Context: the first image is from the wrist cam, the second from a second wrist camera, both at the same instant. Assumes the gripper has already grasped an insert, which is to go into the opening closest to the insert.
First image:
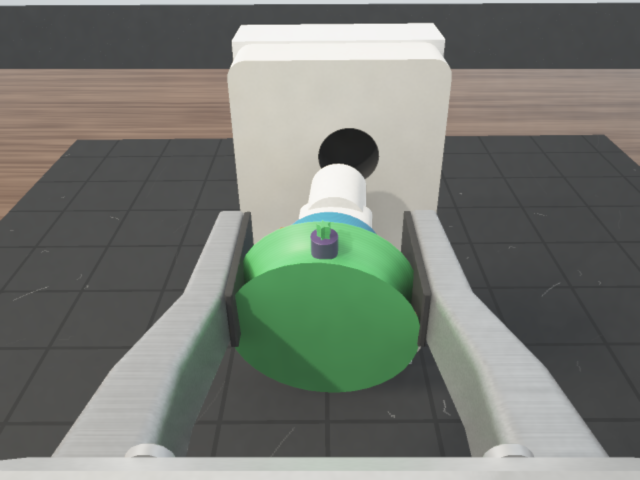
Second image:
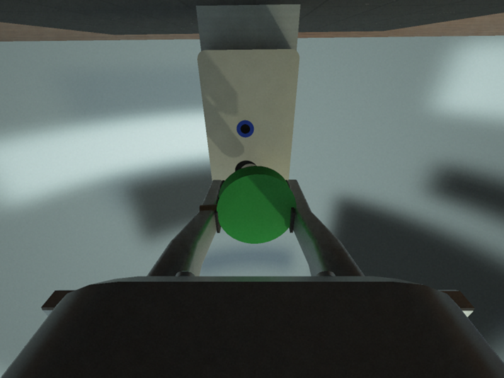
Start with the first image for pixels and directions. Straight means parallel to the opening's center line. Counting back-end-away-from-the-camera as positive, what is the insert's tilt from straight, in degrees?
7 degrees

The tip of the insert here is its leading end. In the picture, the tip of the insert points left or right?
right

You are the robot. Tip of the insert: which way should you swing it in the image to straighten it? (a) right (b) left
b

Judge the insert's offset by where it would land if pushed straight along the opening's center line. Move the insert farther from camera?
No

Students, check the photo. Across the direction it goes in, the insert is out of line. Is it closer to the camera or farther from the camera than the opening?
Farther

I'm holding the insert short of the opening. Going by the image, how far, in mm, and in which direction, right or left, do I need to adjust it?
2.9 mm, right

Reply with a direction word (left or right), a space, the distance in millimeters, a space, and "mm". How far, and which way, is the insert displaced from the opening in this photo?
left 2.9 mm
